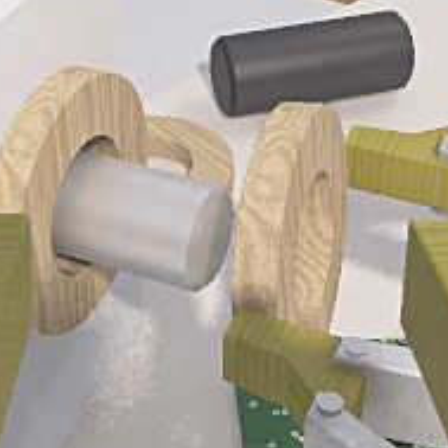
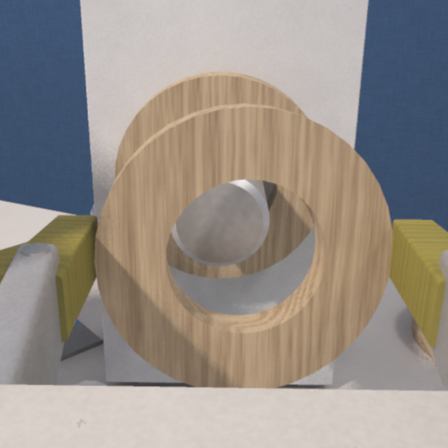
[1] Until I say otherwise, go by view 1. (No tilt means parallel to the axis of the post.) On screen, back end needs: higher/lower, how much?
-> Lower, 8°

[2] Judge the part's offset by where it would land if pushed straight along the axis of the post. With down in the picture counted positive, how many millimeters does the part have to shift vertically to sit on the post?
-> 3 mm

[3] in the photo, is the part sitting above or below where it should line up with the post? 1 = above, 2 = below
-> 1

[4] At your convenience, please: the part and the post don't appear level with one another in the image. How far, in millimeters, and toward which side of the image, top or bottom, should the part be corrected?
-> Toward the bottom, 3 mm

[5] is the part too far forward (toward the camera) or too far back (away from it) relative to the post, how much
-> too far back, 4 mm

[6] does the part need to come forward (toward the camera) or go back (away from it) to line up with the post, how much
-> forward, 4 mm

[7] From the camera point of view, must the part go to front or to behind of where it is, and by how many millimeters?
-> To front, 4 mm
